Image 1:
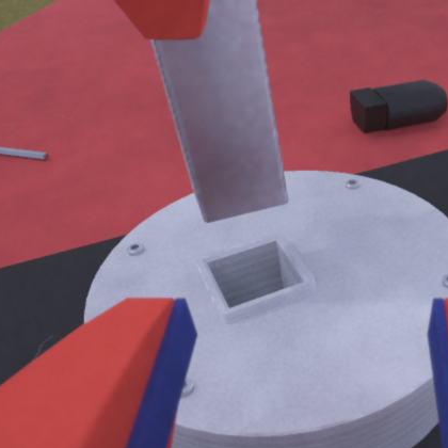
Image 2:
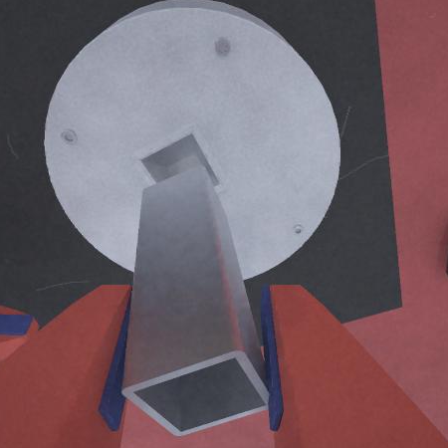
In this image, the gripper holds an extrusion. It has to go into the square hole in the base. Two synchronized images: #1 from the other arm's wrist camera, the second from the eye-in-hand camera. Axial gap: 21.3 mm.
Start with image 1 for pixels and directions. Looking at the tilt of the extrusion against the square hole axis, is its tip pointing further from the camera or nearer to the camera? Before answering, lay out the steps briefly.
If it were straight, the extrusion would be seen about 59° from end-on
It's seen about 65° from end-on
Its tail end leans 65 - 59 = 6° further from the camera, so its tip points nearer to the camera
Answer: nearer

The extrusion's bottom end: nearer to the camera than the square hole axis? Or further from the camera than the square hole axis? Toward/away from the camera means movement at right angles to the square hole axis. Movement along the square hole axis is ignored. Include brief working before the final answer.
Image 1: tip at [239, 195], square hole at [253, 269]
Image 2: tip at [186, 205], square hole at [181, 173]
Let g be the gap along the axis, d the offset away from image 1's camera, and s the offset to the right in image 1
s ≈ 0.2 mm
In image 1 it looks 18.3 mm out along the axis: 0.78 g + 0.63 d = 18.3
In image 2 it looks 2.6 mm across the axis (right is positive): 0.91 d + 0.42 s = 2.6
Solving: g = 21.2 mm, d = 2.8 mm
Answer: further

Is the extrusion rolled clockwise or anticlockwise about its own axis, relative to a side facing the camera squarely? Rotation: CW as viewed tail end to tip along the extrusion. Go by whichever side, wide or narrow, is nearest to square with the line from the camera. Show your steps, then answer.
Across its tip, its midline runs from [198, 205] to [278, 186]
Square to the camera, that would run from [197, 203] to [279, 188]
So it's rolled about 6° anticlockwise
Answer: anticlockwise

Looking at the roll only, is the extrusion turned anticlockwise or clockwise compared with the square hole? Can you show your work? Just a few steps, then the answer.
Across its tip, its midline runs from [198, 205] to [278, 186]
Matched to the square hole, that would run from [198, 206] to [277, 184]
So it's rolled about 5° clockwise
Answer: clockwise

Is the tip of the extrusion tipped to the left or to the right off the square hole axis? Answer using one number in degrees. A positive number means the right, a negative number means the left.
1

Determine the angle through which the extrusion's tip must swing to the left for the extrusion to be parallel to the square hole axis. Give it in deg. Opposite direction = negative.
1

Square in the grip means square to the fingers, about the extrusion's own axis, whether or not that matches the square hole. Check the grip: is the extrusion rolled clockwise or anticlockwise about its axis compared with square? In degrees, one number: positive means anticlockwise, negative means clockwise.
20
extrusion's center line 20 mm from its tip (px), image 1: [220, 113]
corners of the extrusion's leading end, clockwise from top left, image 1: [192, 188], [268, 171], [290, 203], [204, 223]
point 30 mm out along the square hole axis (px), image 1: [233, 169]
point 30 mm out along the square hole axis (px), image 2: [175, 223]
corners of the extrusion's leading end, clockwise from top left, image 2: [140, 190], [203, 163], [227, 218], [171, 241]
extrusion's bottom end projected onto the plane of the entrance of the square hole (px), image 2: [189, 172]
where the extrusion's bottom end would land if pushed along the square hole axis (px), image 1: [253, 262]

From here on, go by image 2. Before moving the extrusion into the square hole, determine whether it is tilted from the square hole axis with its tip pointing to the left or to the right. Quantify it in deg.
5 degrees left

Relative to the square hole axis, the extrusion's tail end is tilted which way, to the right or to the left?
right

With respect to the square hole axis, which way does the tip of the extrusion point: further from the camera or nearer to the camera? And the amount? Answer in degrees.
3 degrees further

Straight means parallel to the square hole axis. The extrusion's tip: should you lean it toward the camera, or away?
toward

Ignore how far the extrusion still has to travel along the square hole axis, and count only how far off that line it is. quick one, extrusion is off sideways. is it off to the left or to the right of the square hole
to the right

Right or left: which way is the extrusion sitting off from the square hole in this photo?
right
